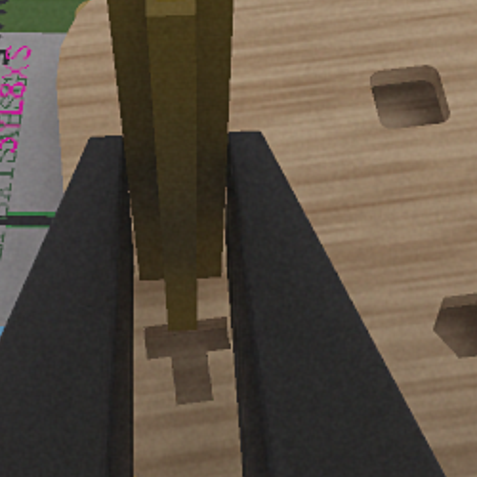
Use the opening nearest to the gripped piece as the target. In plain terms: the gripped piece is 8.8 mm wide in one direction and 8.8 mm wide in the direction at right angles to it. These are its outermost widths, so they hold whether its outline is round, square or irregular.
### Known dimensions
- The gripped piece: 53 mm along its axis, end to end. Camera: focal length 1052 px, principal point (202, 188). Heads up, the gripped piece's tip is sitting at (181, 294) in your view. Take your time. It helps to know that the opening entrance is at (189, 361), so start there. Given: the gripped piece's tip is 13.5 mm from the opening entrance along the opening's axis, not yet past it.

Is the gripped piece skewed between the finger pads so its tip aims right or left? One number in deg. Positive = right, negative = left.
0
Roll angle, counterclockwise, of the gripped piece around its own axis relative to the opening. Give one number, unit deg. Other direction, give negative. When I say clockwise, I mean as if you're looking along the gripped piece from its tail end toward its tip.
-5
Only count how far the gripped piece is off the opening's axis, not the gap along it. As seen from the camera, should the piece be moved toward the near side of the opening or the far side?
near
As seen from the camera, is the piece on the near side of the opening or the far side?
far
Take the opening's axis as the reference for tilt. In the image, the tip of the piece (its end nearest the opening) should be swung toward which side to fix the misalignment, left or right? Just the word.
right
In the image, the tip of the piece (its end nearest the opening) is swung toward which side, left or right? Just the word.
left
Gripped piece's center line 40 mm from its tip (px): (173, 75)
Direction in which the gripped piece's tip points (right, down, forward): [0.00, 0.49, 0.87]
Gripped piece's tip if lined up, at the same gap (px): (183, 318)
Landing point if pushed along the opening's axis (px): (187, 339)
